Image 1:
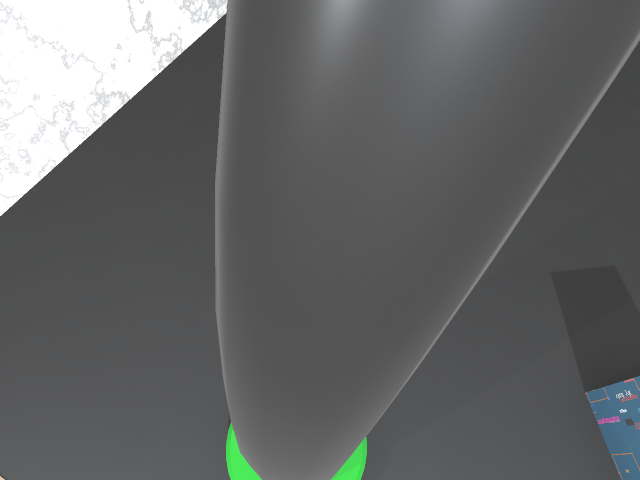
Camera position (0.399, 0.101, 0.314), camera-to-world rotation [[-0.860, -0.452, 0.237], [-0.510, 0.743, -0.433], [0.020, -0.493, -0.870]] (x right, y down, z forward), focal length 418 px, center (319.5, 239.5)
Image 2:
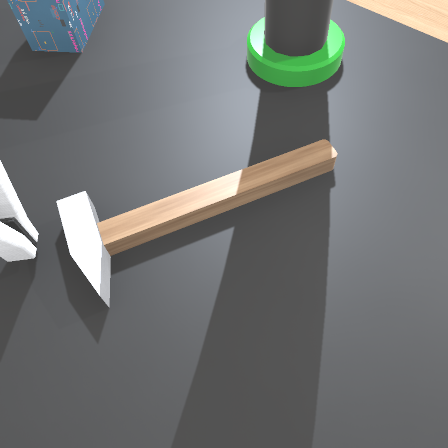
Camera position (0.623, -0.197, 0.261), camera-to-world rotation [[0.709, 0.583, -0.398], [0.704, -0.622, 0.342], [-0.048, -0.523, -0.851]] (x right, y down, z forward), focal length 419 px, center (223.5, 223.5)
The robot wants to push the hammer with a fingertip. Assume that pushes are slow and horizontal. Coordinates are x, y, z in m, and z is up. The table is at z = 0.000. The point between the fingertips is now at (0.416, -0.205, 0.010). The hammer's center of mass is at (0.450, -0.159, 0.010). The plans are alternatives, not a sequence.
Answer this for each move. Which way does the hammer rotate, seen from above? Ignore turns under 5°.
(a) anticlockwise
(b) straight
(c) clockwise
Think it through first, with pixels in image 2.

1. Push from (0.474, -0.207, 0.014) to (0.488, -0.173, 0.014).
Center of mass: (104, 234)
Path: (64, 300) to (121, 278)
Looking along the push, its line passes 0.040 m right of the center of mass.
Pushing on the right turns it counterclockwise.
Answer: a

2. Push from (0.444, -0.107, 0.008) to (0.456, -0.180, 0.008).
Center of mass: (104, 234)
Path: (155, 187) to (86, 260)
Looking along the push, its line passes 0.002 m left of the center of mass.
The fingertip meets that side 58° from head-on, so it slides along it, and the force ends up left of the center of mass.
That turns it clockwise.
Answer: c
